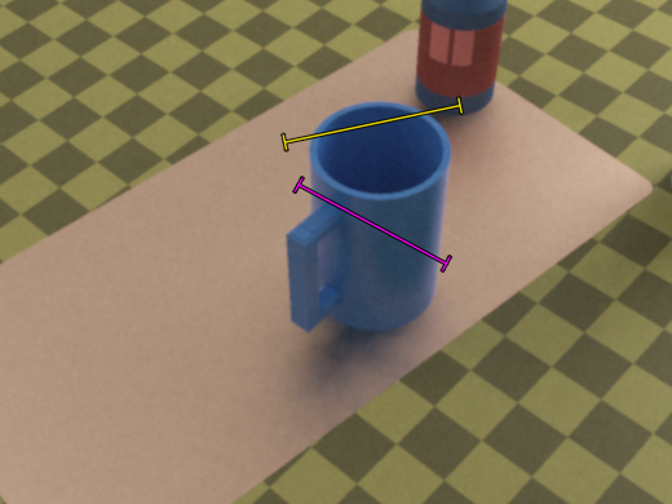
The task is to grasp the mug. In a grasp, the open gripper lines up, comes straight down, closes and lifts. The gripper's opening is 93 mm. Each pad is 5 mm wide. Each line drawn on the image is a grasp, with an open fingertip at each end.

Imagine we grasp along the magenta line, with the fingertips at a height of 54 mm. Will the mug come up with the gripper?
Yes
